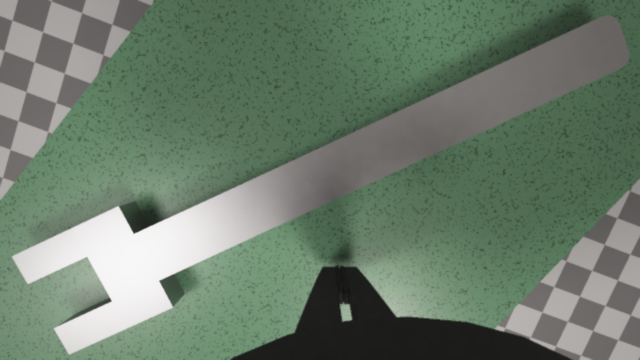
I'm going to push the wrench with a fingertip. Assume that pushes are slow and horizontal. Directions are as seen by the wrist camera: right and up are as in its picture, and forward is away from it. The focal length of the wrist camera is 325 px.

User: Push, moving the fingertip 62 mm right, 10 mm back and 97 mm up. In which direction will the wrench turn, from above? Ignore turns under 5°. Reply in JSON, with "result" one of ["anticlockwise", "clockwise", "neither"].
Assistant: {"result": "anticlockwise"}

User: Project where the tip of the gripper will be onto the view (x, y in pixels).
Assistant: (499, 30)

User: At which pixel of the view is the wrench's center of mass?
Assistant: (295, 187)
